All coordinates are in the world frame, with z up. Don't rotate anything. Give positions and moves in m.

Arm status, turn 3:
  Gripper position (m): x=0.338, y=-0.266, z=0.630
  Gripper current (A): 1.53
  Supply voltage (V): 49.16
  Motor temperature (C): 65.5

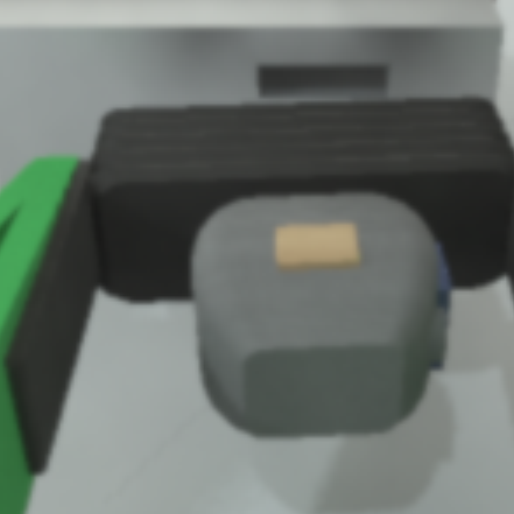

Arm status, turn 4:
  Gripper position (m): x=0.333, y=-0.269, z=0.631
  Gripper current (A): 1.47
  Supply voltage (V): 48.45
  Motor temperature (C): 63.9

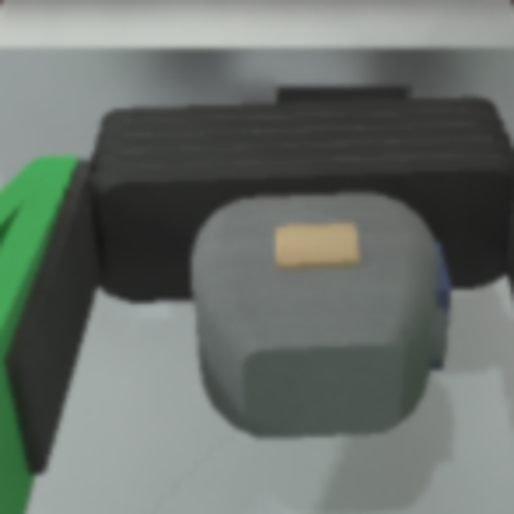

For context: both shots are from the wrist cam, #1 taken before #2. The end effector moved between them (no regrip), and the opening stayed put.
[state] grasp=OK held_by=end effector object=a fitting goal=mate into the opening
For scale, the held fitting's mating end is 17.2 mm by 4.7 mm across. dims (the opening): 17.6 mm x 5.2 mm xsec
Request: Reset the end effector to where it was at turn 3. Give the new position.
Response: x=0.338, y=-0.266, z=0.630
